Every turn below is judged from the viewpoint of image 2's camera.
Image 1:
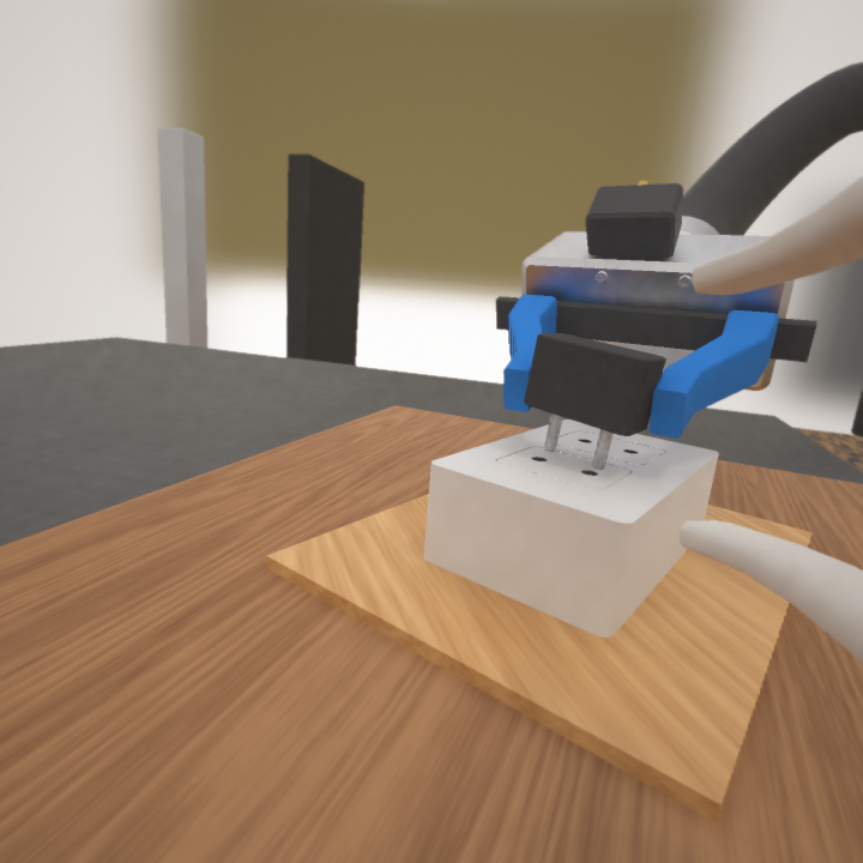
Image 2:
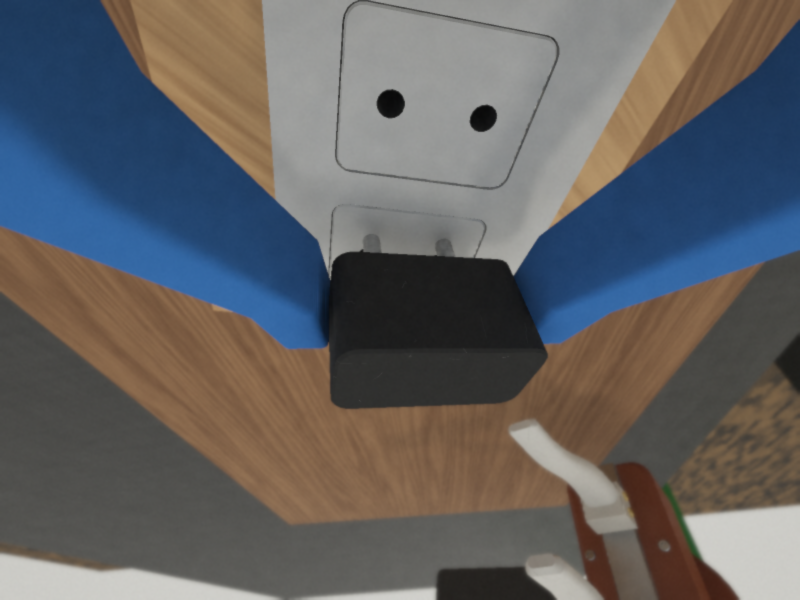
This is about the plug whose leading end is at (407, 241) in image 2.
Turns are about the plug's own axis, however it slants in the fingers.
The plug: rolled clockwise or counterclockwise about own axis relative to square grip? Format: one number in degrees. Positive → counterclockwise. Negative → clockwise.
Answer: -10
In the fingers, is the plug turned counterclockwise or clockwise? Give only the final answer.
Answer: Clockwise
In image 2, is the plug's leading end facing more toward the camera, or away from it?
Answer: Away
